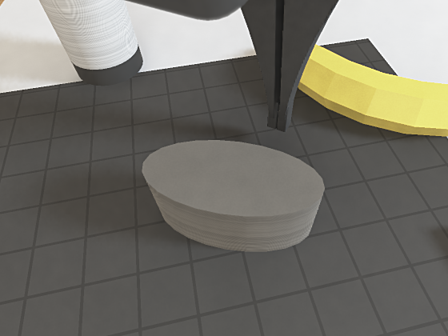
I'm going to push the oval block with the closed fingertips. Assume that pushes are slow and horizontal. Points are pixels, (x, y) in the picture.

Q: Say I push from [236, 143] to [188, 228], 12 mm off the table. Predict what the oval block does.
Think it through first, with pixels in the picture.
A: In the picture, it goes mostly down.
The center of mass is at [232, 196]. Projected to the push's height, it's at [233, 204].
The push's line passes left of the center of mass.
Pushing down, left of the center of mass, turns it counterclockwise.
Answer: It slides, and turns counterclockwise by about 50° (seen from above).
